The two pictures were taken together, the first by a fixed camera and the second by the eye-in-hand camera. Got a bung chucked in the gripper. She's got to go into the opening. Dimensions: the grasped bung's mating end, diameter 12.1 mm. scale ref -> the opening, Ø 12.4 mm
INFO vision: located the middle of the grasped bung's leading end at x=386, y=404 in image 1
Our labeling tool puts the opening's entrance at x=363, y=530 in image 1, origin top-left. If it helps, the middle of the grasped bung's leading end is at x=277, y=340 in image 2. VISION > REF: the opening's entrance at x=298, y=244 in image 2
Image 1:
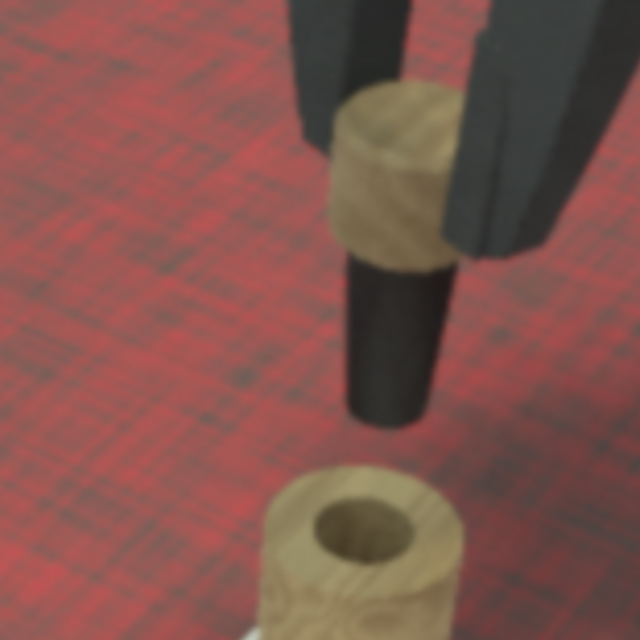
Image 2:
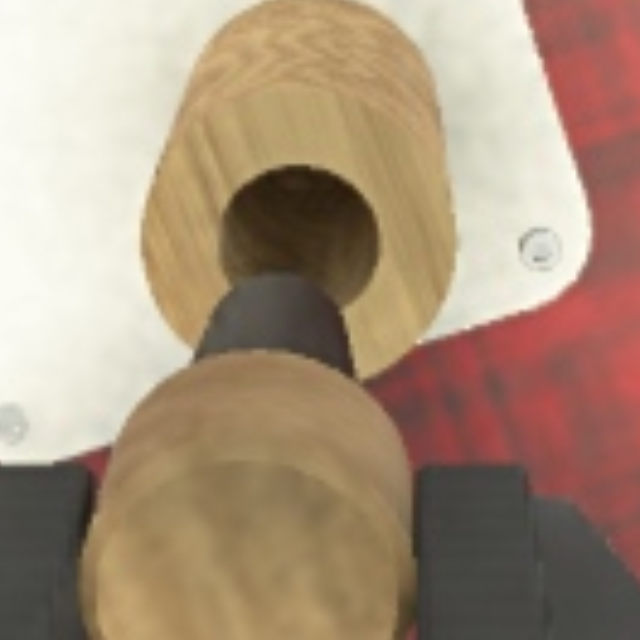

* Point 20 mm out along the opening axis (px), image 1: x=377, y=401
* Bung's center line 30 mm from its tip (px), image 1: x=411, y=182
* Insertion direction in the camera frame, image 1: [0.00, 0.74, 0.67]
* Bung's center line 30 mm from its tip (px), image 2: x=254, y=533
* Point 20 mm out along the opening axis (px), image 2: x=289, y=333
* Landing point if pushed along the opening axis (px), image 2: x=287, y=251
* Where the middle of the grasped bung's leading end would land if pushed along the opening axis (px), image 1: x=371, y=532
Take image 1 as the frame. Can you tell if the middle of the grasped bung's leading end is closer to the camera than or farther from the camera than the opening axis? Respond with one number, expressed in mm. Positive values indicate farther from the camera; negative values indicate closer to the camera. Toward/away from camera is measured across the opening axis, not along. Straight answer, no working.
-0.2
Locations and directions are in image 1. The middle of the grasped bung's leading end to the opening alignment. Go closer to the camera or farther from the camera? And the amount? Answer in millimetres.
Farther, 0.2 mm
